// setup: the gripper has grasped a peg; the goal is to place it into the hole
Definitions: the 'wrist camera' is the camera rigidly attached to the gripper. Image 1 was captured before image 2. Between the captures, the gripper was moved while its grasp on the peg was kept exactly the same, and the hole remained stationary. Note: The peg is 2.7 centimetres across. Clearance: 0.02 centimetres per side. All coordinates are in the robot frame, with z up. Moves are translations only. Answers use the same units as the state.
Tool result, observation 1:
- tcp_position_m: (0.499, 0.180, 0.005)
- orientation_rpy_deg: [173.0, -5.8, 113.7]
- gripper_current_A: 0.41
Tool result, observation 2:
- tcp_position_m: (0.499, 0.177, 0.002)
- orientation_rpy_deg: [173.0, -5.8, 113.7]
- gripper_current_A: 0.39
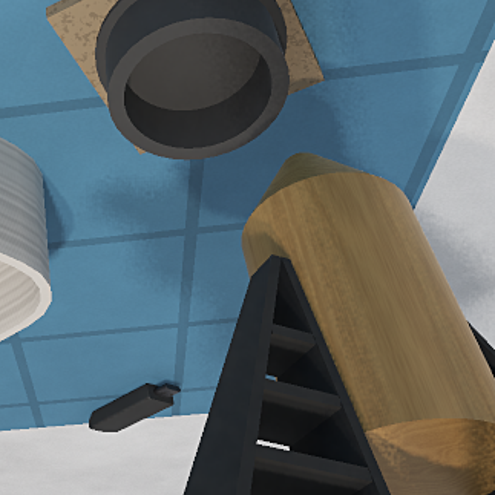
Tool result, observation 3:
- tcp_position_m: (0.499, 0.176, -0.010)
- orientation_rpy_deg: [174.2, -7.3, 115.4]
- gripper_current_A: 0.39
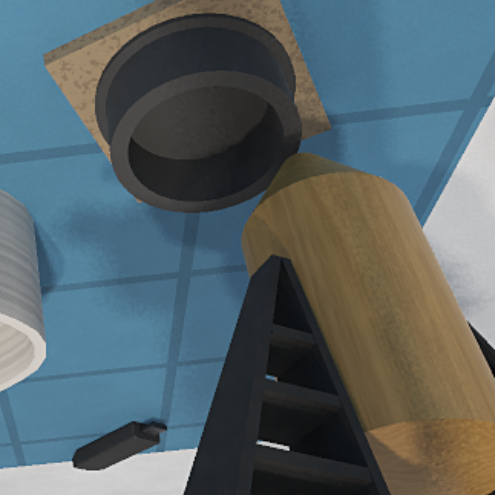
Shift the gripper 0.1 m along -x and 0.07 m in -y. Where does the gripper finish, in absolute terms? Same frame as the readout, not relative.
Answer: (0.399, 0.106, -0.010)

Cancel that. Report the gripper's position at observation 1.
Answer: (0.499, 0.180, 0.005)

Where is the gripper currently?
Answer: (0.499, 0.176, -0.010)
